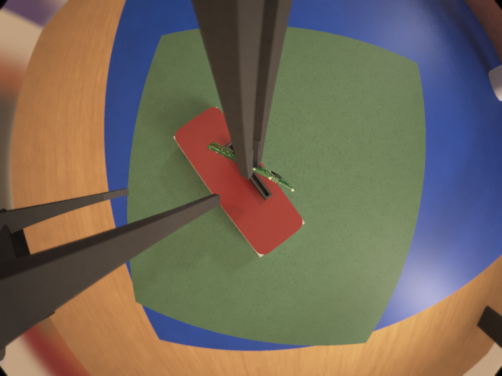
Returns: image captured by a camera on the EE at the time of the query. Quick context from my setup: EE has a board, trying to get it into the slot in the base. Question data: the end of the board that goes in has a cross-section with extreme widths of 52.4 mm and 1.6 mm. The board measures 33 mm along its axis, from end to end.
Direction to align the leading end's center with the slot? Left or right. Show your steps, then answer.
Leading end at (247, 159), slot at (248, 169)
Gap along the axis ≈ 31.0 mm
Pushed straight in, it lands at (246, 167)
Its miss has a component of 2.5 px left
Scale that way ≈ 1.19 px/mm
Offset = 2.5 / 1.19 = 2.1 mm
=> right
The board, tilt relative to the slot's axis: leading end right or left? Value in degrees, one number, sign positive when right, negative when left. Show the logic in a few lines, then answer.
Leading end at (247, 159)
30 mm back along its center line: (253, 168)
If it were straight, that would be at (249, 147)
The difference has a component of 3.8 px right
At about 1.9 px/mm, that's 3.8 / 1.9 = 2.0 mm
Its rear end leans asin(2.0 / 30) = 4° that way, so its leading end points left
=> -4
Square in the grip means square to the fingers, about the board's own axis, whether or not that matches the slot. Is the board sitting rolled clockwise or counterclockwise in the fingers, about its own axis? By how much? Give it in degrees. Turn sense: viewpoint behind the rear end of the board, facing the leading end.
counterclockwise, 13 degrees
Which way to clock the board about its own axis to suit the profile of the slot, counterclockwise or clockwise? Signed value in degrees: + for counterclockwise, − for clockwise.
-27
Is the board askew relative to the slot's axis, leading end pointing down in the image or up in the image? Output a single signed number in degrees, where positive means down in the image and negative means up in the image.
-22
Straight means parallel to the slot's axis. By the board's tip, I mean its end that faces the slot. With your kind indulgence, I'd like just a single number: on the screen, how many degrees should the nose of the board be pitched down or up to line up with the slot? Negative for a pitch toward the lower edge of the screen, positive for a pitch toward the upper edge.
-22°
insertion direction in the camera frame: [-0.06, 0.08, 1.00]
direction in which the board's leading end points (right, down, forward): [-0.12, -0.30, 0.95]
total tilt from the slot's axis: 22 degrees
